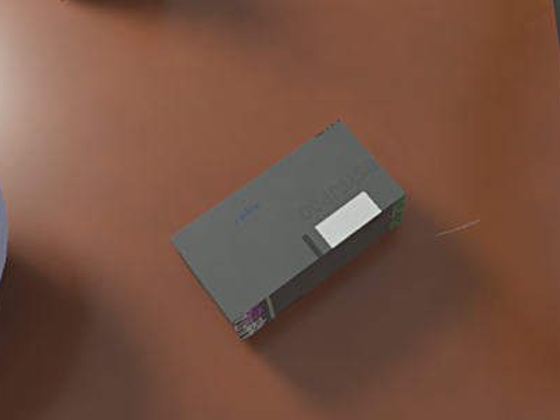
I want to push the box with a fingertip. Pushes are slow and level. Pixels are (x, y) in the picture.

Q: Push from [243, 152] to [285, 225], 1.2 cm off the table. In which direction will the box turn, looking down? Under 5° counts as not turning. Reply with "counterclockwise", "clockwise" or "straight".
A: straight
